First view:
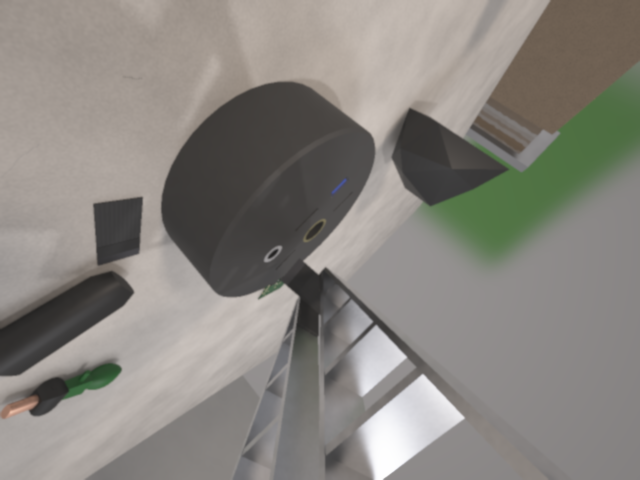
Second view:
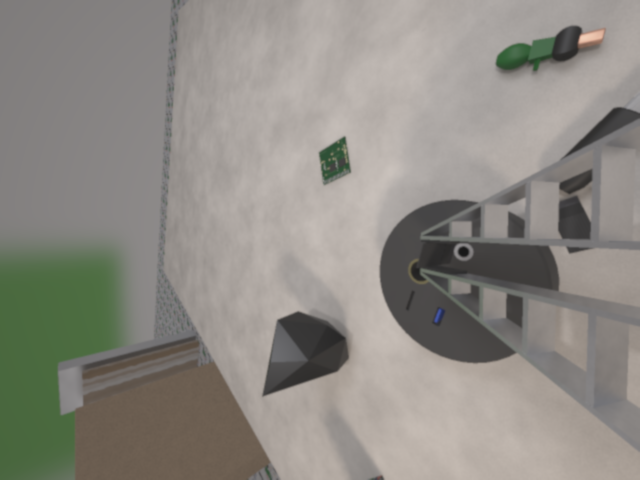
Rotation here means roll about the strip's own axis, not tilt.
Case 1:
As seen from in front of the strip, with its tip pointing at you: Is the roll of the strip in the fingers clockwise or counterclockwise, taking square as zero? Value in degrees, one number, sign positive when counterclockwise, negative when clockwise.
+17
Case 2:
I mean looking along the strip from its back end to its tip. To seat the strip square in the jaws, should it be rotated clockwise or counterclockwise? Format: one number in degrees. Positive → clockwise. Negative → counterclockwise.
-17
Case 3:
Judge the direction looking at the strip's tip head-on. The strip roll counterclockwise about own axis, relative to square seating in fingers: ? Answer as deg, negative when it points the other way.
+17
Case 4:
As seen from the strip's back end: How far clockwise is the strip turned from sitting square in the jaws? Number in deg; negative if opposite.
+17
